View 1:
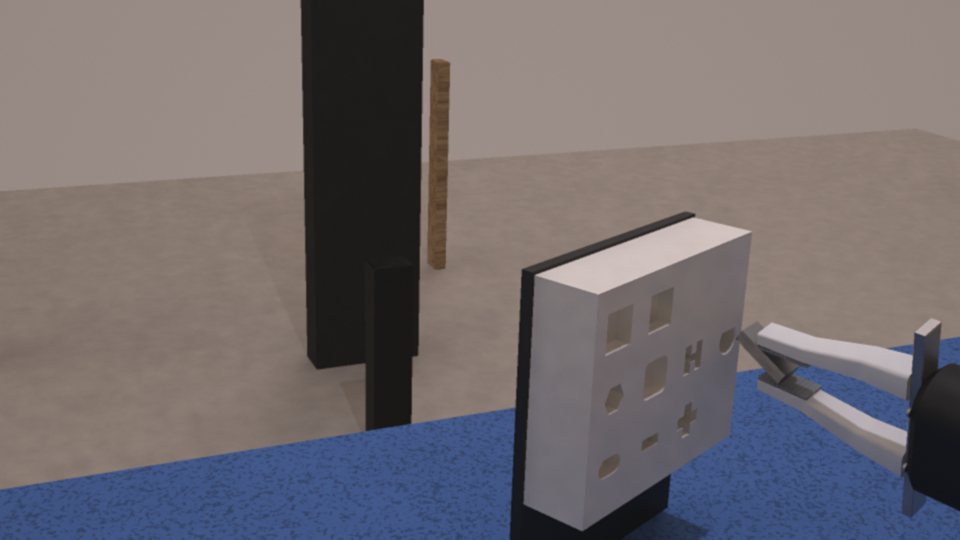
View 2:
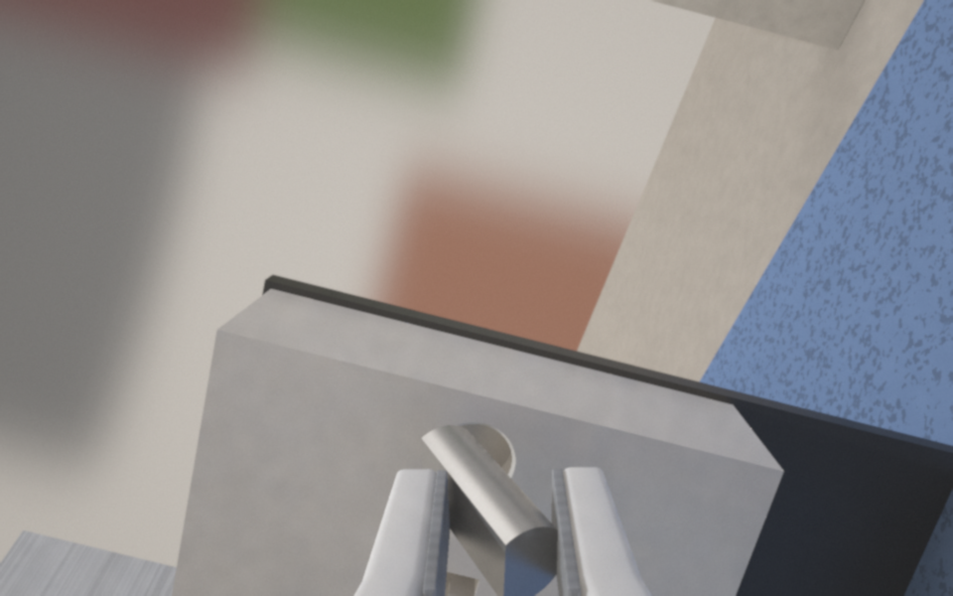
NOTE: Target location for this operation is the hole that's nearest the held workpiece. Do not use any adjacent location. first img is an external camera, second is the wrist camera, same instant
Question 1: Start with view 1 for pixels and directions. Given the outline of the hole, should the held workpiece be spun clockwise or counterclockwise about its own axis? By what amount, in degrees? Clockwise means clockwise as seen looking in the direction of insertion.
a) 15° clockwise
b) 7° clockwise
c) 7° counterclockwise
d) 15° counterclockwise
a
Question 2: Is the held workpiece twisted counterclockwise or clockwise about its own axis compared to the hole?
counterclockwise
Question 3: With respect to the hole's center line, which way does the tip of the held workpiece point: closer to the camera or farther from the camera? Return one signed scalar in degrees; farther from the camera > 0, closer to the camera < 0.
-12
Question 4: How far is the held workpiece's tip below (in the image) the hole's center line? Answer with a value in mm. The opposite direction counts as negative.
-8
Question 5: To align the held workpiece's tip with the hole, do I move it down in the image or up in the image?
down
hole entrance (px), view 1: (727, 339)
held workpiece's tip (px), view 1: (746, 330)
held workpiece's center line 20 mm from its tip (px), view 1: (772, 357)
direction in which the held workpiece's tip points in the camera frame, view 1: [-0.60, -0.70, 0.38]
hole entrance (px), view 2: (474, 460)
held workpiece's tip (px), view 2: (441, 458)
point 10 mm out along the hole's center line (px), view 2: (472, 482)
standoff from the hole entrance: 9 mm
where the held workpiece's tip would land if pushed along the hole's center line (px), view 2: (445, 439)
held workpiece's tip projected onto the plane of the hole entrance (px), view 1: (731, 325)
